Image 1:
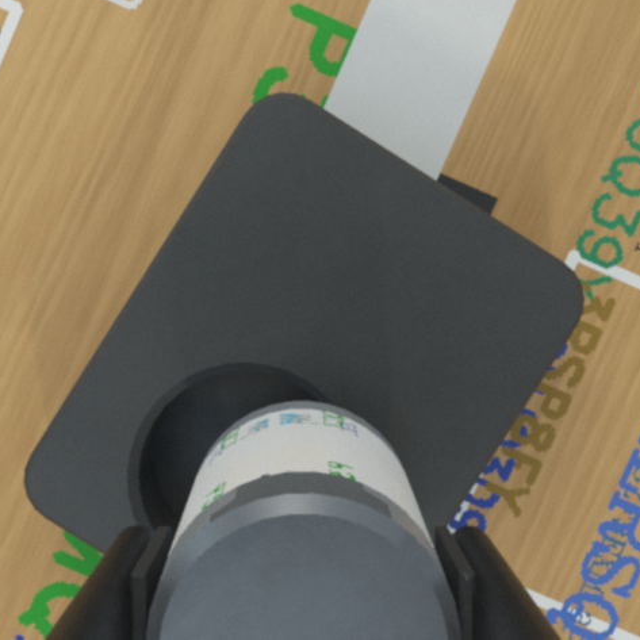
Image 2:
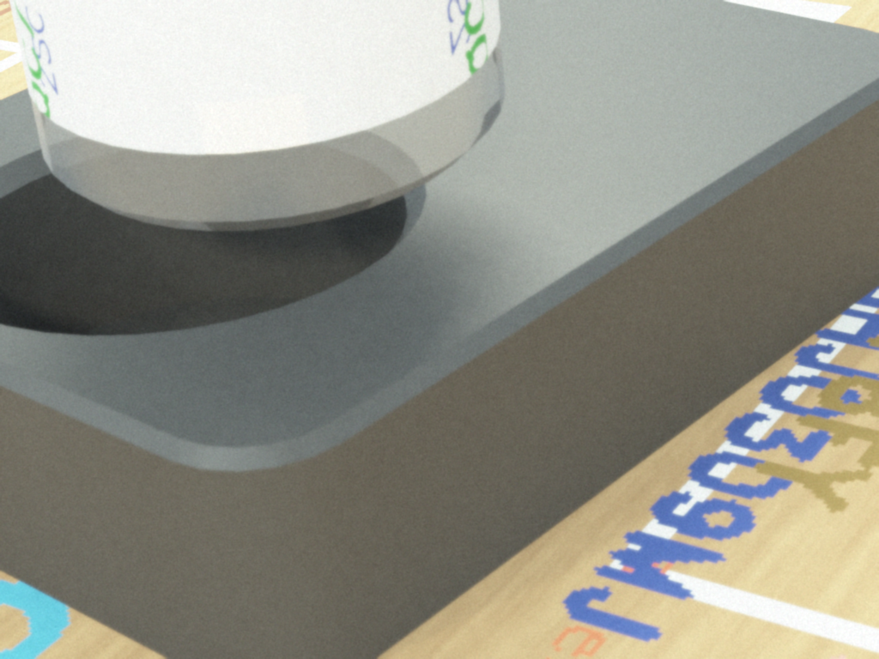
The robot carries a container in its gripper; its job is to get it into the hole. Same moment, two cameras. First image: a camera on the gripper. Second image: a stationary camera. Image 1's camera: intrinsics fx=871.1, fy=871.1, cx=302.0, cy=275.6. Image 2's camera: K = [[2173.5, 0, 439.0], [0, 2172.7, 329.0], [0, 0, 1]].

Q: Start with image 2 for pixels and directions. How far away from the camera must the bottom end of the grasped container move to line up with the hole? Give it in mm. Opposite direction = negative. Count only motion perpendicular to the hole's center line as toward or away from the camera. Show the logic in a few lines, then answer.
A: Image 2: leading end at [276, 127], hole at [174, 212]
Image 1: leading end at [301, 504], hole at [244, 478]
Let g be the gap along the axis, d the offset away from image 2's camera, and s the offset to the right in image 2
s ≈ 10.5 mm
In image 2 it looks 6.2 mm out along the axis: 0.91 g + 0.41 d - 0.01 s = 6.2
In image 1 it looks 2.2 mm out along the axis: 0.27 g - 0.82 d - 0.5 s = 2.2
Solving: g = 9.6 mm, d = -5.9 mm
Final answer: 5.9
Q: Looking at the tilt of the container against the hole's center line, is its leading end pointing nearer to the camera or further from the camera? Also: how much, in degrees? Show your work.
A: If it were straight, the container would be seen about 67° from end-on
It's seen about 64° from end-on
Its tail end leans 67 - 64 = 3° nearer to the camera, so its leading end points further from the camera
Final answer: 3 degrees further
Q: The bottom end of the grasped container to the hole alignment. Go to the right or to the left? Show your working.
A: Leading end at [276, 127], hole at [174, 212]
Gap along the axis ≈ 9.6 mm
Pushed straight in, it lands at [289, 223]
Its miss has a component of 112.1 px to the right
Scale that way ≈ 10.71 px/mm
Offset = 112.1 / 10.71 = 10.5 mm
Final answer: left
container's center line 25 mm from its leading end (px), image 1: [302, 558]
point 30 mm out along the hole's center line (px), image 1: [232, 526]
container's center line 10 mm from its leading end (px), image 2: [261, 26]
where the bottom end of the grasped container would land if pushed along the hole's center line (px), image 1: [301, 490]
